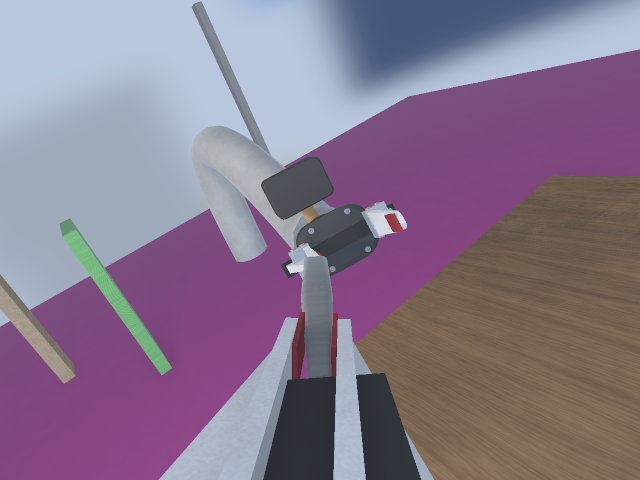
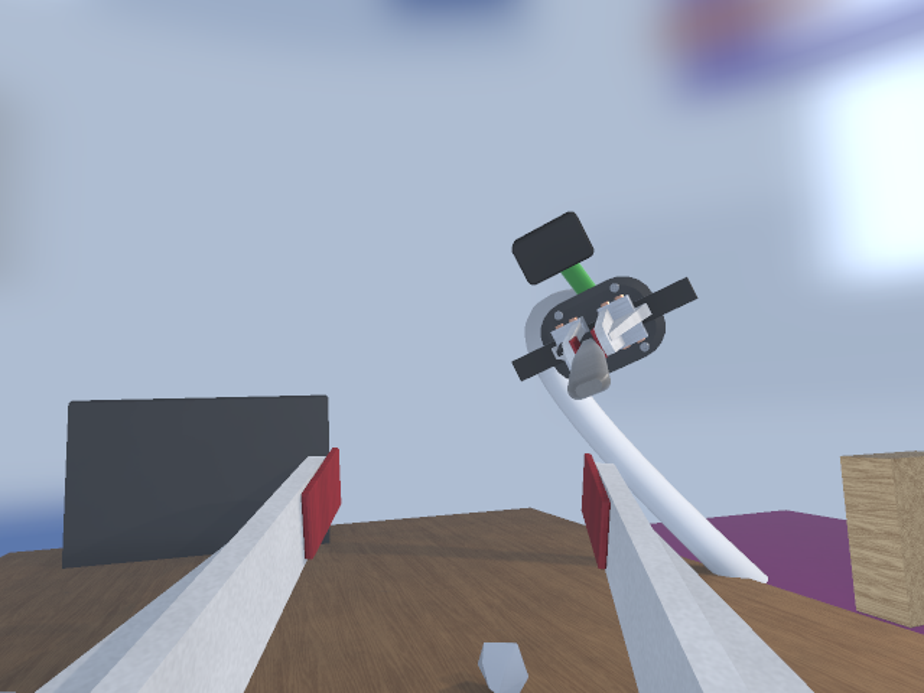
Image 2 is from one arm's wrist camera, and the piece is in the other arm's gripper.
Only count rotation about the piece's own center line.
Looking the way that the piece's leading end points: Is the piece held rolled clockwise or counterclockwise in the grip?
counterclockwise
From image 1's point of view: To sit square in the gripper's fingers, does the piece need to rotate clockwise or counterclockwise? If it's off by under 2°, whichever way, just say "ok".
clockwise
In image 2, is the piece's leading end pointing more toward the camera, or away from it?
toward
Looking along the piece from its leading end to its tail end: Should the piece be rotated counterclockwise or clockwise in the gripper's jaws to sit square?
counterclockwise
